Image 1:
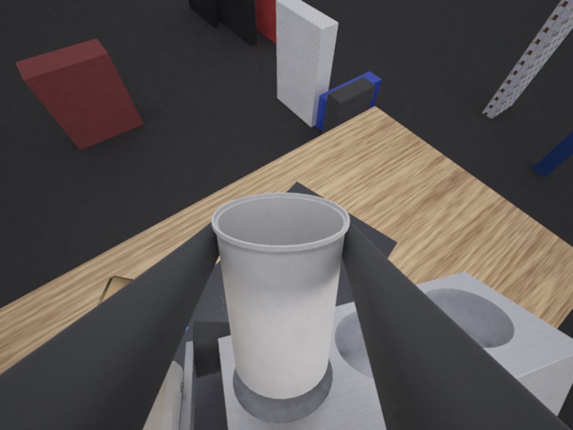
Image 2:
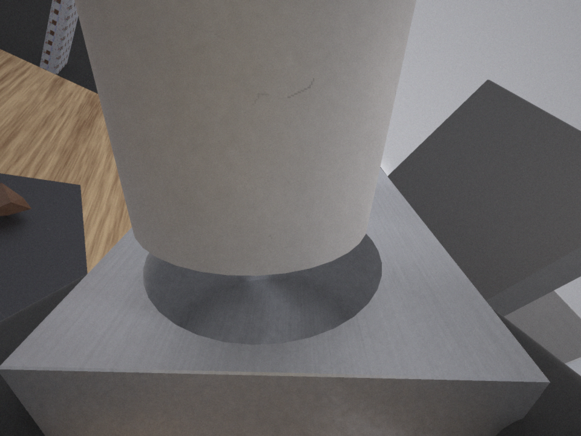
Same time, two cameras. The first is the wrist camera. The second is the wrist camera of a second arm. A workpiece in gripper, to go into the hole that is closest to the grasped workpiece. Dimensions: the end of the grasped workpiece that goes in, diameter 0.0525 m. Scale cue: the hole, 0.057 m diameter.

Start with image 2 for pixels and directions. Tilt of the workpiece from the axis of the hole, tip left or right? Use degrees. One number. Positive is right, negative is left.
-1

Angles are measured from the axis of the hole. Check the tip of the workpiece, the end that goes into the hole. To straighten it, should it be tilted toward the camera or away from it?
Away from it

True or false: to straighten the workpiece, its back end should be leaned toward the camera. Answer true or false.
true
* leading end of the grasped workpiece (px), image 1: (281, 353)
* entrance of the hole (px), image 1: (282, 371)
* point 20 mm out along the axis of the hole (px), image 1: (280, 345)
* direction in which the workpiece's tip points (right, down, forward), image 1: [0.00, 0.92, 0.39]
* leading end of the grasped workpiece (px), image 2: (255, 209)
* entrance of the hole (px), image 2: (266, 248)
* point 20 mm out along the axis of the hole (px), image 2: (264, 173)
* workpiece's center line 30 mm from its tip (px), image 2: (254, 68)
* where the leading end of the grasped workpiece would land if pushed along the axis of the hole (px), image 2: (256, 245)
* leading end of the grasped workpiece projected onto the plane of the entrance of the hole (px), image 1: (282, 367)

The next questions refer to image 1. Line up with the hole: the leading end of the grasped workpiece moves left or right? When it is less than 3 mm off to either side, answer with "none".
none
